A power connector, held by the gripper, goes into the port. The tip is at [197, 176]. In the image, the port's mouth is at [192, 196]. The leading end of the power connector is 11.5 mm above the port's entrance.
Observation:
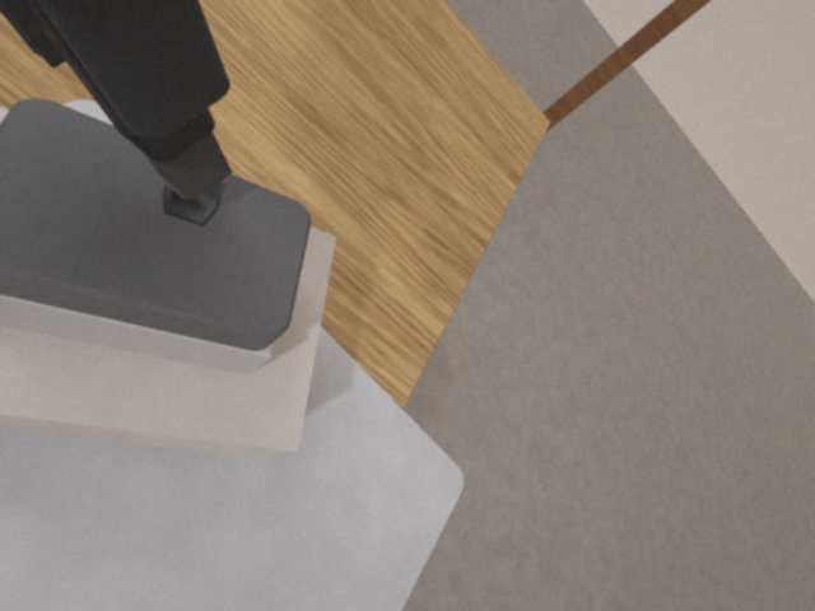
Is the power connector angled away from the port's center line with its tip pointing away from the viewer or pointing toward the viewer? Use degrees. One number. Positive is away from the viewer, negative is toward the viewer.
-2
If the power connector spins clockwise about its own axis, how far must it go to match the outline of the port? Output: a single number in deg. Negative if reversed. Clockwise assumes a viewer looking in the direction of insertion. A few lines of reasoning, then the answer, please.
Across its tip, its midline runs from [175, 192] to [217, 161]
Matched to the port, that would run from [189, 197] to [204, 156]
So it's rolled about 35° clockwise
Answer: -35
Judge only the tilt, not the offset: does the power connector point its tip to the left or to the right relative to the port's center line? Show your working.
Tip at [197, 176]
10 mm back along its center line: [181, 150]
If it were straight, that would be at [202, 155]
The difference has a component of 21.7 px to the left
At about 4.45 px/mm, that's 21.7 / 4.45 = 4.9 mm
Its tail end leans asin(4.9 / 10) = 29° that way, so its tip points to the right
Answer: Right
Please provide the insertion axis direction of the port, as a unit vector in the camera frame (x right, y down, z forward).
[-0.53, 0.31, 0.79]
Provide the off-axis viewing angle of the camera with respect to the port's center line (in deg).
32°
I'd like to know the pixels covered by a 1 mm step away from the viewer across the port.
2.8
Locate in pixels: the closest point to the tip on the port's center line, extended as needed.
[197, 175]
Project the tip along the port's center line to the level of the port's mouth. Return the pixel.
[192, 197]
